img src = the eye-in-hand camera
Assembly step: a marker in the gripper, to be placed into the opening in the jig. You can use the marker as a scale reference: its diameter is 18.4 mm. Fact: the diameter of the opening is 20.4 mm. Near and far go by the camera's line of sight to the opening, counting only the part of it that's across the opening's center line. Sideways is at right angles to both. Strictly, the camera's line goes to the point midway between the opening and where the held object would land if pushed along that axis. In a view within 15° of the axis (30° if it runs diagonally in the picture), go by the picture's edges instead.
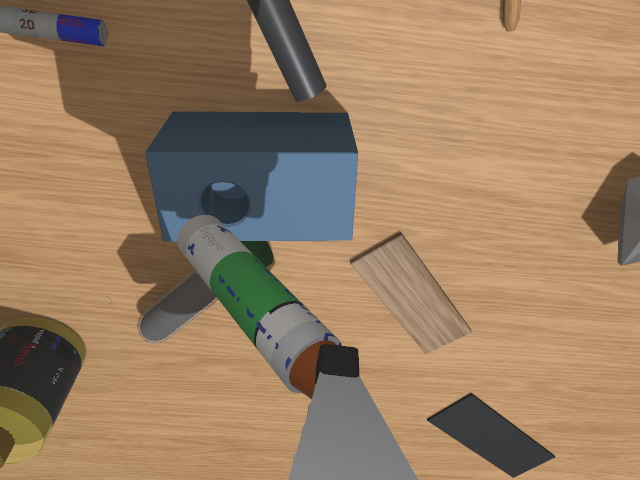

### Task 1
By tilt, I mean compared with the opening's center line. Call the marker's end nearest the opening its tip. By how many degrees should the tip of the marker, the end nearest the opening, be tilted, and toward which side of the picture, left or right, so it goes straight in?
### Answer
29° to the right
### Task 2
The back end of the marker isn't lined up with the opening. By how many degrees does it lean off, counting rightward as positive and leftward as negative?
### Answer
+29°
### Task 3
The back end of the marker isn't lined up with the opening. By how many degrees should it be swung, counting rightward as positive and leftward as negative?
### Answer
-29°
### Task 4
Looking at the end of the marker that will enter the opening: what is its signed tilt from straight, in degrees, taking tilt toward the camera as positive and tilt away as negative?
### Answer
-14°
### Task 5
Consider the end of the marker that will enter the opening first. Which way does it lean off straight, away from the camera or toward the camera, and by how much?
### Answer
Away from the camera, 14°
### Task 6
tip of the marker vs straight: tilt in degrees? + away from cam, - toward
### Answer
+14°
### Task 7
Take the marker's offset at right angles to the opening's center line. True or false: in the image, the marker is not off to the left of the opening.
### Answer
False
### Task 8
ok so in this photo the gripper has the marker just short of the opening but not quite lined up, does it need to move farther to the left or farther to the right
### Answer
farther to the right
